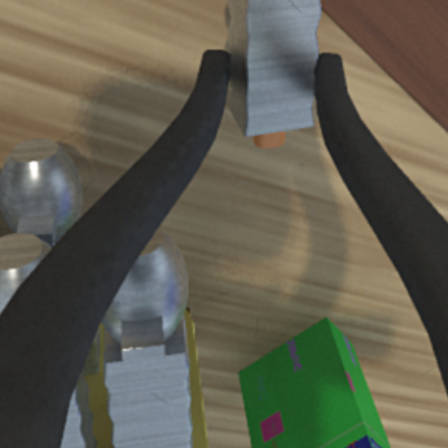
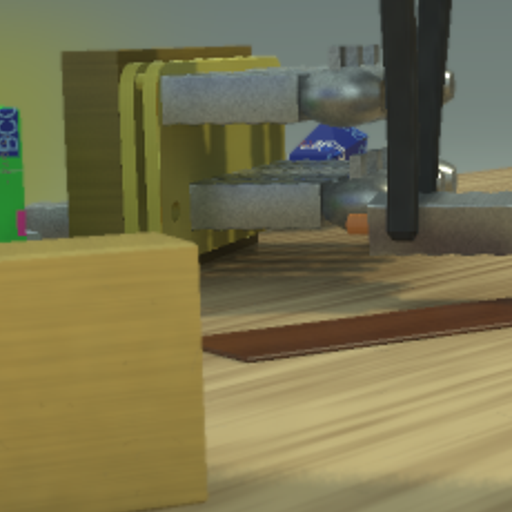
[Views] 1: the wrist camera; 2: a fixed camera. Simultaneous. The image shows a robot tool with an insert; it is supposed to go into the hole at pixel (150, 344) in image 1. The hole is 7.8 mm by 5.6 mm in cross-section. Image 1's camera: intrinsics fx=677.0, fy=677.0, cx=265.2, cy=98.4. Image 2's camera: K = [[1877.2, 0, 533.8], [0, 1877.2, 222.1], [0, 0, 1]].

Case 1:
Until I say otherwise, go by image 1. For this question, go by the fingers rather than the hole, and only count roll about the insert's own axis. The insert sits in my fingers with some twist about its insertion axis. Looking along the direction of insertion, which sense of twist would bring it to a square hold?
Clockwise
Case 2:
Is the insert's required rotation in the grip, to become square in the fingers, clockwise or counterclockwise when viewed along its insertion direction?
Clockwise
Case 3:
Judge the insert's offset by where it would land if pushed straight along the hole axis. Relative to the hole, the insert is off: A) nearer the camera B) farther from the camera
B
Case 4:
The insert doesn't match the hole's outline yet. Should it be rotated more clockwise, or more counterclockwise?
It should be rotated more clockwise.
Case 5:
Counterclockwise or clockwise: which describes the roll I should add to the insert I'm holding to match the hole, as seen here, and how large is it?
Clockwise, 8°.
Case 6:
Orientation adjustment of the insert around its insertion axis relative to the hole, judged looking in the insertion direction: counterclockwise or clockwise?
clockwise
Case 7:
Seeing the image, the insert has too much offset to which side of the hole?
The right
